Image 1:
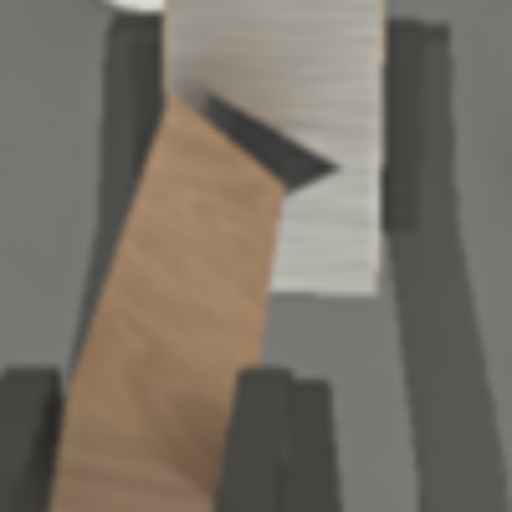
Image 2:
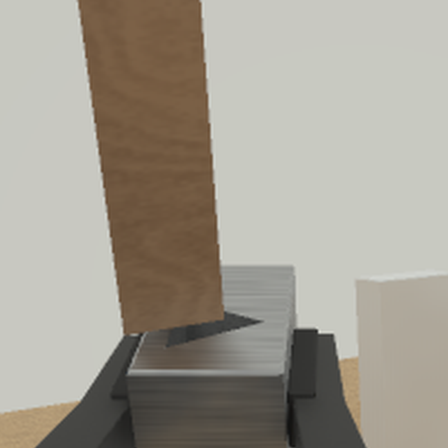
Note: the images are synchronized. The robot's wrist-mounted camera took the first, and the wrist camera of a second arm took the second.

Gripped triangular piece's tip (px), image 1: (201, 170)
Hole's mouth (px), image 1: (253, 165)
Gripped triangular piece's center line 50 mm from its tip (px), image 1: (153, 348)
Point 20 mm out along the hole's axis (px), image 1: (240, 227)
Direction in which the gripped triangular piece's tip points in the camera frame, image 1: [0.00, -0.42, 0.91]
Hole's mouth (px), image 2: (204, 322)
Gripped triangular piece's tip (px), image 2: (170, 314)
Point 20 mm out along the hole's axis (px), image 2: (195, 223)
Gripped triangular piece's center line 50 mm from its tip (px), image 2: (140, 37)
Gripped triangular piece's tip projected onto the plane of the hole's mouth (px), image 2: (171, 322)
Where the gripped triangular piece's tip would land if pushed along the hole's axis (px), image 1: (203, 165)
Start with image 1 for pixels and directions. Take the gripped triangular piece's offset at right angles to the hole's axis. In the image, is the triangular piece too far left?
Yes
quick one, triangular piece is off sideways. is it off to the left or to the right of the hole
to the left
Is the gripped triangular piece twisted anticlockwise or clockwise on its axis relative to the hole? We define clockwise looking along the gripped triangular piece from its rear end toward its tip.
Clockwise
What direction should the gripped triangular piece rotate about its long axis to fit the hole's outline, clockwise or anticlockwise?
Anticlockwise
